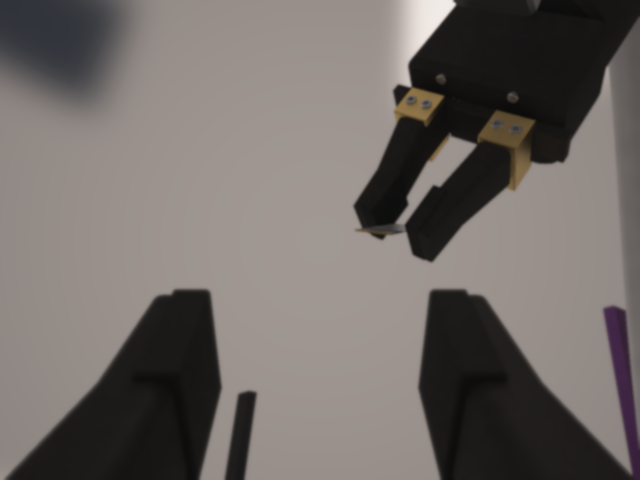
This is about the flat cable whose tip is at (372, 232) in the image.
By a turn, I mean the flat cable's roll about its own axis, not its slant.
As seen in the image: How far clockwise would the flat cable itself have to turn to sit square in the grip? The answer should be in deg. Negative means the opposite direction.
+17
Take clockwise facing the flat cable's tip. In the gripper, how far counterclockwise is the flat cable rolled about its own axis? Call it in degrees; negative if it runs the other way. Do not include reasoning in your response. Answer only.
+17
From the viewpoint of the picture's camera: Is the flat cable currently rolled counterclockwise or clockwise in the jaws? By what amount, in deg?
17° counterclockwise
